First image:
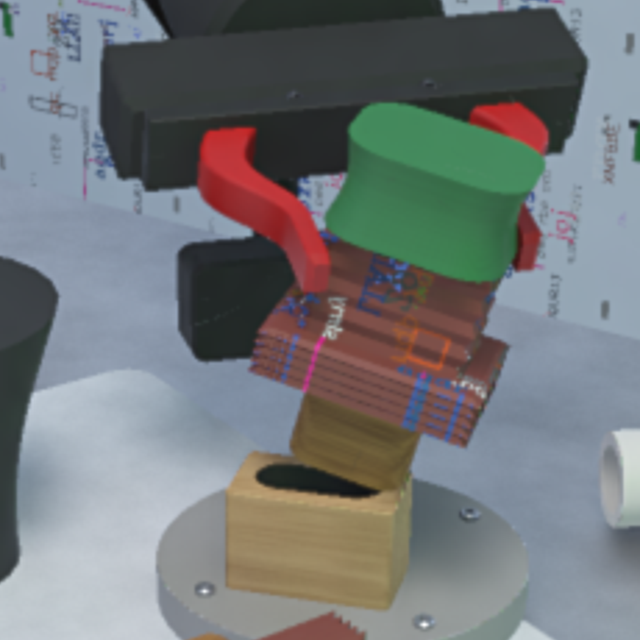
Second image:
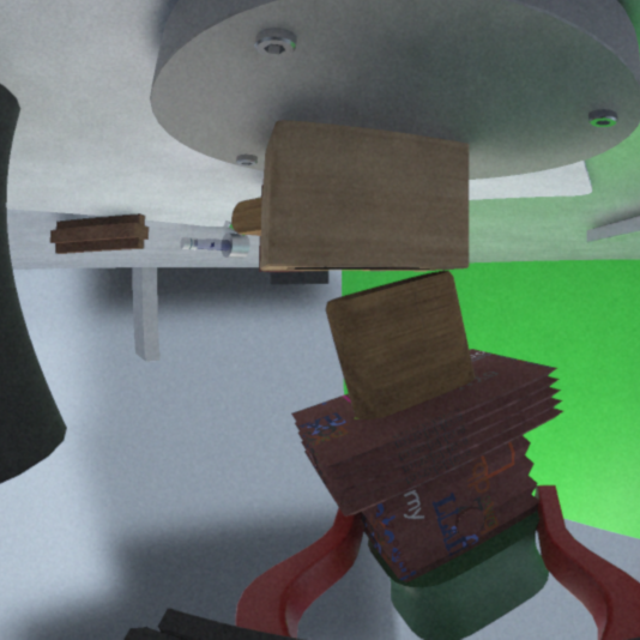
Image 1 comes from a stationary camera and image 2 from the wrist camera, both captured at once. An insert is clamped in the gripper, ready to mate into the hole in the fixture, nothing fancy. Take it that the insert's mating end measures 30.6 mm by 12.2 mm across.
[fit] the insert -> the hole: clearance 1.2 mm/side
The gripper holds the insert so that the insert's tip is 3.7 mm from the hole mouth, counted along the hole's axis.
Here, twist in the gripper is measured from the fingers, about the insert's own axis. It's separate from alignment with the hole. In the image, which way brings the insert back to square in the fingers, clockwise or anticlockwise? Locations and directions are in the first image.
anticlockwise
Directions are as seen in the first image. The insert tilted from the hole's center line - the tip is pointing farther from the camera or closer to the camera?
farther
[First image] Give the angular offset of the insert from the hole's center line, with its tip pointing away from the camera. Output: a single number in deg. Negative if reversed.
4
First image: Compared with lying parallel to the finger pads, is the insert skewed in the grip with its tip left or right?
left
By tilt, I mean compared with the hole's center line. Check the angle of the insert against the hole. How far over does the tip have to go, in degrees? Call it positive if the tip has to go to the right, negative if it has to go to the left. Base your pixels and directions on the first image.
+14°
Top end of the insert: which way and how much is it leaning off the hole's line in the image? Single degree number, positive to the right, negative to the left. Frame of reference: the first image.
14°
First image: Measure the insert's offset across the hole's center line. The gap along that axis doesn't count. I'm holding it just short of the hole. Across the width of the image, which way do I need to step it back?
To the left.
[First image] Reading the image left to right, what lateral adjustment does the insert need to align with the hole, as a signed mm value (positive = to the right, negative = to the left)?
-6.4 mm
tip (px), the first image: (345, 466)
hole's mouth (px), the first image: (319, 480)
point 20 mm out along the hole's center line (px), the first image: (321, 408)
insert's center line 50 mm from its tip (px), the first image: (401, 290)
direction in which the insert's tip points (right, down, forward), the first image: [-0.17, 0.80, 0.57]
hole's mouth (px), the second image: (360, 268)
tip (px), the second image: (389, 285)
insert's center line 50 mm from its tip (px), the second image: (439, 481)
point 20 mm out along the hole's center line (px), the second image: (361, 358)
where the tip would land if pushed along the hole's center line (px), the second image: (389, 268)
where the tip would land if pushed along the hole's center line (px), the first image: (345, 479)
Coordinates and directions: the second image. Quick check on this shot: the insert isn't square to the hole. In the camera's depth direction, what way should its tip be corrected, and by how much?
Away from the camera, 5°
